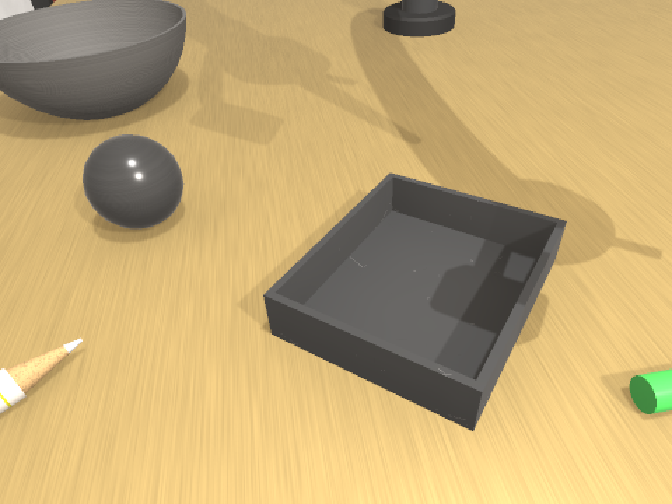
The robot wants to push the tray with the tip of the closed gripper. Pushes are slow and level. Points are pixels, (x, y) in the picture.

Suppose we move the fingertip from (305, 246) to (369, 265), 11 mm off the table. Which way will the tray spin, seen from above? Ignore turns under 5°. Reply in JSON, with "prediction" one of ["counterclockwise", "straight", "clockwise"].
{"prediction": "straight"}
